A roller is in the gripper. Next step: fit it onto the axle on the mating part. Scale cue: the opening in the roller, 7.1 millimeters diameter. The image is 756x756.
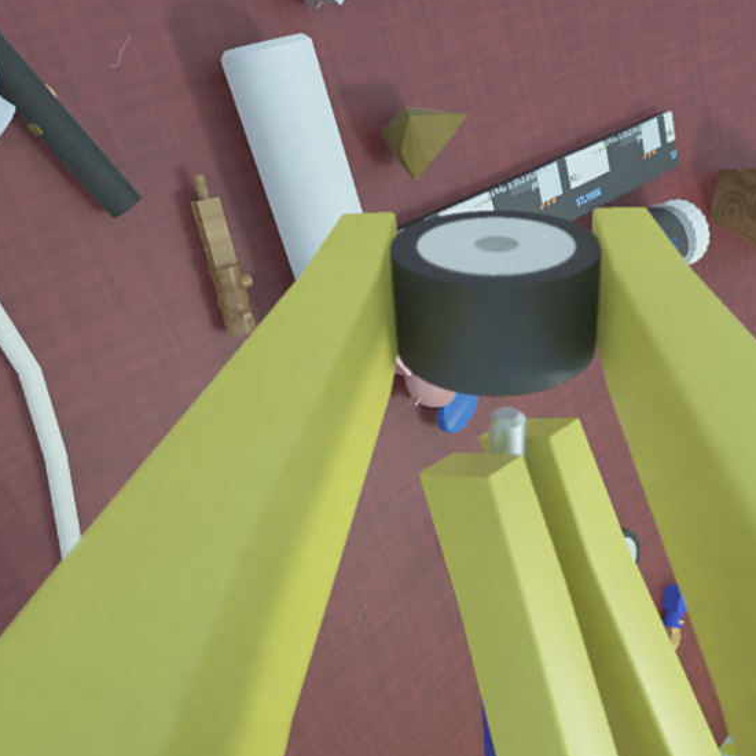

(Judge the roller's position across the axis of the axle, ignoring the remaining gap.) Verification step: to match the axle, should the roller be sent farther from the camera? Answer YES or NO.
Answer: YES
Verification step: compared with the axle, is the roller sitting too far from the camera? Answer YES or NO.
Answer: NO
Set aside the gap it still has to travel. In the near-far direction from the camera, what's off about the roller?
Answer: It's too near the camera.
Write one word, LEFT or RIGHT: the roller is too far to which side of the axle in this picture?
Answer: LEFT
